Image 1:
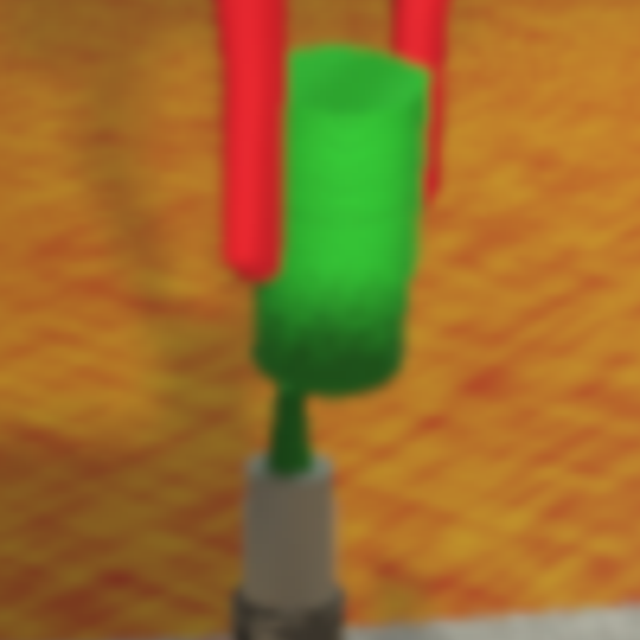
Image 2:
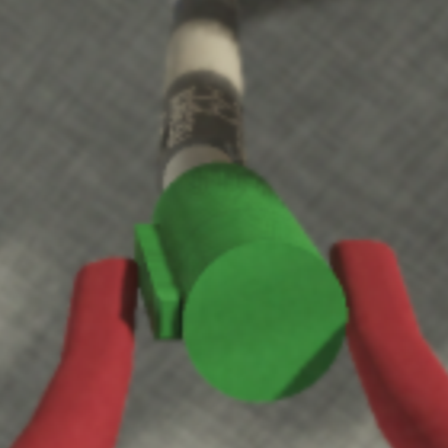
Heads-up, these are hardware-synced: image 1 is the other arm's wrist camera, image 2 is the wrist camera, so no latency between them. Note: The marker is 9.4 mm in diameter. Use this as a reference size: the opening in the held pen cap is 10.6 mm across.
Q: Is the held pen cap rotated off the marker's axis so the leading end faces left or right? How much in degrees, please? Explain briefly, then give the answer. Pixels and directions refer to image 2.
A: Leading end at (217, 227)
20 mm back along its center line: (249, 289)
If it were straight, that would be at (218, 323)
The difference has a component of 30.6 px right
At about 10.96 px/mm, that's 30.6 / 10.96 = 2.8 mm
Its tail end leans asin(2.8 / 20) = 8° that way, so its leading end points left
So: 8 degrees left
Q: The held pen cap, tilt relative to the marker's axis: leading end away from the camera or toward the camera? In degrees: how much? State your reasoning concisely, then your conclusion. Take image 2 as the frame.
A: If it were straight, the held pen cap would be seen about 26° from end-on
It's seen about 18° from end-on
Its tail end leans 26 - 18 = 8° toward the camera, so its leading end points away from the camera
So: 8 degrees away
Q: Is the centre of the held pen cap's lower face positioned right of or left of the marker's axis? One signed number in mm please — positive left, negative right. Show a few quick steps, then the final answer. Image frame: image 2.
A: Leading end at (217, 227), marker at (199, 263)
Gap along the axis ≈ 4.2 mm
Pushed straight on, it lands at (217, 210)
Its miss has a component of 17.5 px right
Scale that way ≈ 9.2 px/mm
Offset = 17.5 / 9.2 = 1.9 mm
So: -1.9
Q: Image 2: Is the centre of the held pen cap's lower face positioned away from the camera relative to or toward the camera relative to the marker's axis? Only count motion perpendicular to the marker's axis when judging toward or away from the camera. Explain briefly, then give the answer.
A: Image 2: leading end at (217, 227), marker at (199, 263)
Image 1: leading end at (327, 358), marker at (290, 380)
Let g be the gap along the axis, d the offset away from image 2's camera, and s the offset to the right in image 2
s ≈ 1.9 mm
In image 2 it looks -3.7 mm out along the axis: 0.45 g + 0.89 d - 0.01 s = -3.7
In image 1 it looks 2.0 mm out along the axis: 0.94 g + 0.23 d - 0.26 s = 2.0
Solving: g = 4.2 mm, d = -6.3 mm
So: toward
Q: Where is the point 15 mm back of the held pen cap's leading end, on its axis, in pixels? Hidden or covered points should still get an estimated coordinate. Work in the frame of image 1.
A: (334, 215)
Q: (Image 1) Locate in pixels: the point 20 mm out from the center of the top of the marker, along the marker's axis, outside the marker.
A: (292, 177)
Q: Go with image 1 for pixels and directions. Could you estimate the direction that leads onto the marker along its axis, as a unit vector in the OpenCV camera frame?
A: [-0.03, 0.96, 0.27]
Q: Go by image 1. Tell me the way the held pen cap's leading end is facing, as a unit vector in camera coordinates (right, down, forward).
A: [-0.07, 0.89, 0.46]
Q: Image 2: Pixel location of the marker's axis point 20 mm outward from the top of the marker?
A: (198, 360)
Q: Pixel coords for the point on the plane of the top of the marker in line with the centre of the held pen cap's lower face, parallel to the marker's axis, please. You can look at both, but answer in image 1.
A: (327, 401)
